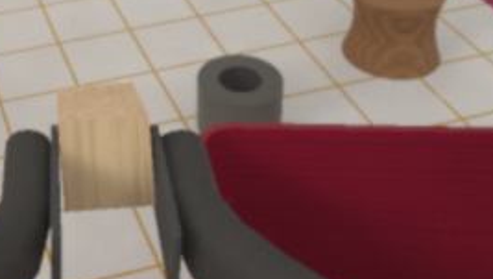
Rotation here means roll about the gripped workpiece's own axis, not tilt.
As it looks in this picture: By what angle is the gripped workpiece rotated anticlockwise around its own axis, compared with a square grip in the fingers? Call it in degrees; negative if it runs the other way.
4

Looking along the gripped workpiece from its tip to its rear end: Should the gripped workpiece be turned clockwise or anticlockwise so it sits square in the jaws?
Anticlockwise

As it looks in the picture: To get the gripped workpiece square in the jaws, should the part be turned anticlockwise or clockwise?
Clockwise
